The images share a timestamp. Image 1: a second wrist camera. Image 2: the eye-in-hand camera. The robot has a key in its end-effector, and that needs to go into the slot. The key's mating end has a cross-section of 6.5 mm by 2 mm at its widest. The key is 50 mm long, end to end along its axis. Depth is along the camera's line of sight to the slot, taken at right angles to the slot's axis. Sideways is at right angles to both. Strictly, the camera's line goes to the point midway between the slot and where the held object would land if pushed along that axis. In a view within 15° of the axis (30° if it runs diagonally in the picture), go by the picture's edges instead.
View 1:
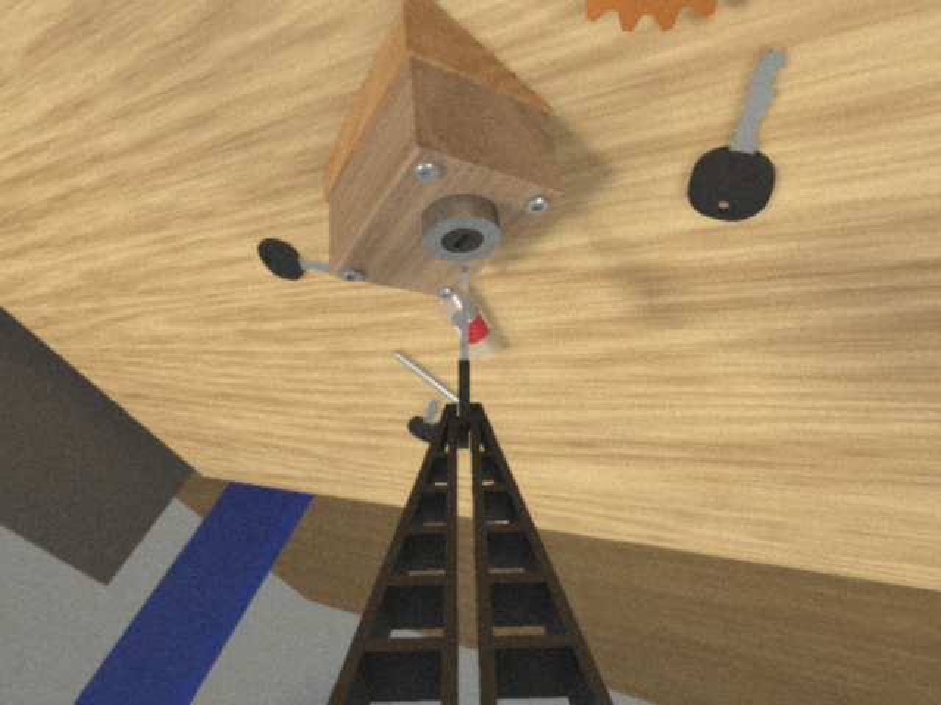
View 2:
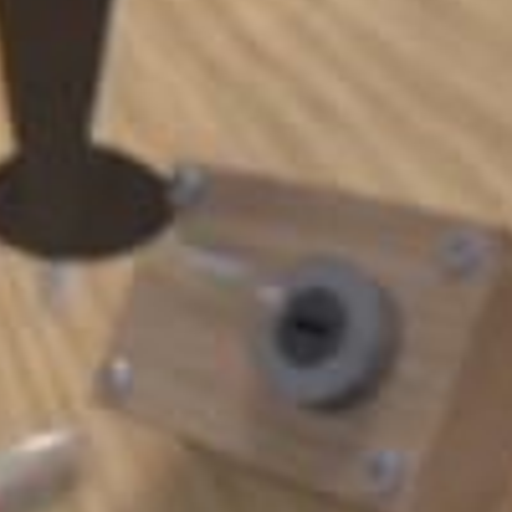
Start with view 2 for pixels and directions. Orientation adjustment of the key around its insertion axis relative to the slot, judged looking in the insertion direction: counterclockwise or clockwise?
clockwise

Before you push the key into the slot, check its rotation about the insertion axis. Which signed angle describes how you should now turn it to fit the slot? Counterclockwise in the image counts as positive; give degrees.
-30°

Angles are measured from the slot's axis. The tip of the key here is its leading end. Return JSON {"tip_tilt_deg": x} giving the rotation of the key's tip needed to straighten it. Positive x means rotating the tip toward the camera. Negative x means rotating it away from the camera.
{"tip_tilt_deg": -10}

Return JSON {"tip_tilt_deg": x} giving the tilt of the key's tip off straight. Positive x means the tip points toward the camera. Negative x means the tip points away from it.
{"tip_tilt_deg": 10}

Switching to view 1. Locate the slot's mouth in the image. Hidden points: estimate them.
(462, 240)

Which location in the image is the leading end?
(464, 266)

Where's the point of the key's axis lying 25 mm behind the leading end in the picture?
(464, 353)

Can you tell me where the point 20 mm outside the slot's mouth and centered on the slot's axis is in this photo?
(468, 302)

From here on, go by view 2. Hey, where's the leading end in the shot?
(281, 307)

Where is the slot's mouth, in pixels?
(310, 327)

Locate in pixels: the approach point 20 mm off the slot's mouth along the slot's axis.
(234, 286)

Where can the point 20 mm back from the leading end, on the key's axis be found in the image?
(181, 257)

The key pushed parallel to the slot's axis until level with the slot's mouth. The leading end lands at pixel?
(314, 325)

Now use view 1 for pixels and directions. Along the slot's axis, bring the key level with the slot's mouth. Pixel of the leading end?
(461, 239)
